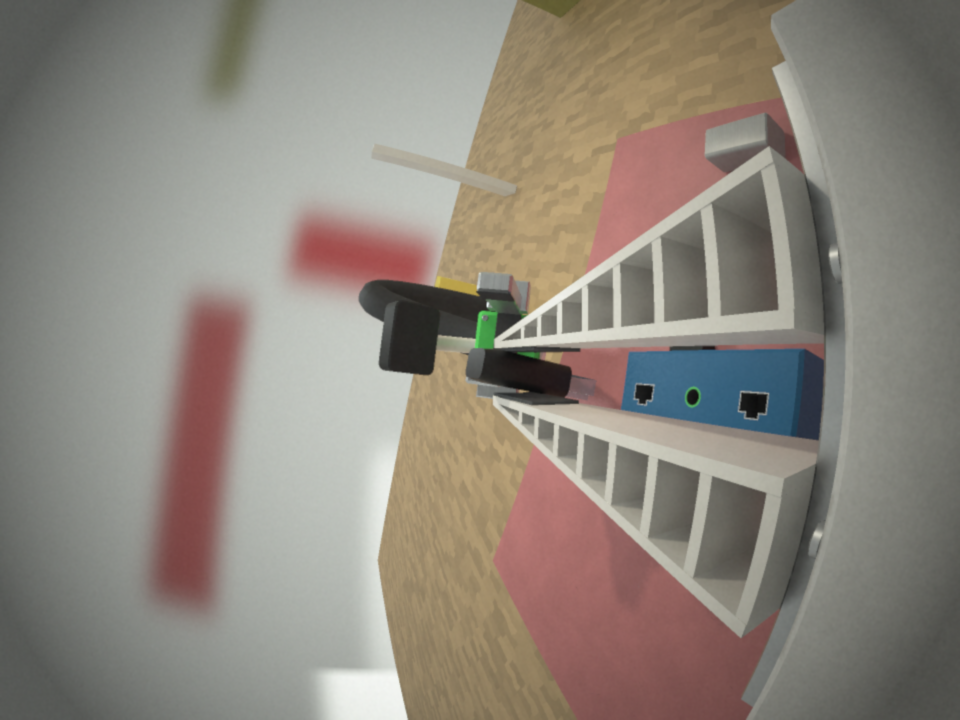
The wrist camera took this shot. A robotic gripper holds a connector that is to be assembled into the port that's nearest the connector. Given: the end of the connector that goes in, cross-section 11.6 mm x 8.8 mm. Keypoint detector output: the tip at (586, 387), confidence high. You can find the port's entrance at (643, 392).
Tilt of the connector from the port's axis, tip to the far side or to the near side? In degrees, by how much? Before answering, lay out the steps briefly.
If it were straight, the connector would be seen about 53° from end-on
It's seen about 48° from end-on
Its rear end leans 53 - 48 = 5° to the near side, so its tip points to the far side
So: far side, 5 degrees

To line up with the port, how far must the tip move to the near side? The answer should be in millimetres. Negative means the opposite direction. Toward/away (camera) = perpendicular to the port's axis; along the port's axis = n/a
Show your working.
Tip at (586, 387), port at (643, 392)
Gap along the axis ≈ 38.3 mm
Pushed straight in, it lands at (648, 397)
Its miss has a component of 5.3 px to the near side
Scale that way ≈ 1.44 px/mm
Offset = 5.3 / 1.44 = 3.7 mm
So: -3.7
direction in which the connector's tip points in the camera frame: [0.88, 0.20, 0.43]
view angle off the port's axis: 45 degrees
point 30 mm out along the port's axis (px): (597, 383)
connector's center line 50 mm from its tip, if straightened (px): (476, 368)
